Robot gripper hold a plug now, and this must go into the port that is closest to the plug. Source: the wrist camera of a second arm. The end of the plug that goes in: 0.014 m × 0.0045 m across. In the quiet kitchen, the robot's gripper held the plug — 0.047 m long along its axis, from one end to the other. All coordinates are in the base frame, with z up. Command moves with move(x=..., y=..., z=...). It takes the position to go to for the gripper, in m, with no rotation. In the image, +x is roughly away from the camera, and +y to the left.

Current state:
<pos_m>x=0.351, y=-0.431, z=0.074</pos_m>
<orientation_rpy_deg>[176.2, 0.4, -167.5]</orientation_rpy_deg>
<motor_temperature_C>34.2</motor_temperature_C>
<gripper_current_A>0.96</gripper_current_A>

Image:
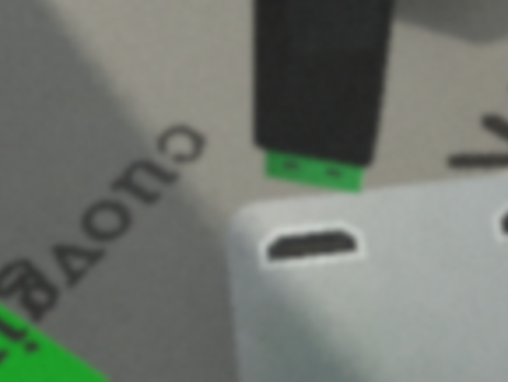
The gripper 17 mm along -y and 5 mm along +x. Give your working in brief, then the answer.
Now at x=0.351, y=-0.431, z=0.074
Move by x=0.005, y=-0.017, z=0.000
x: 0.351 + 0.005 = 0.356
y: -0.431 - 0.017 = -0.448
z: 0.074 + 0.000 = 0.074
So: move(x=0.356, y=-0.448, z=0.074)
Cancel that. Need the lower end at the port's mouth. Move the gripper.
move(x=0.353, y=-0.430, z=0.051)
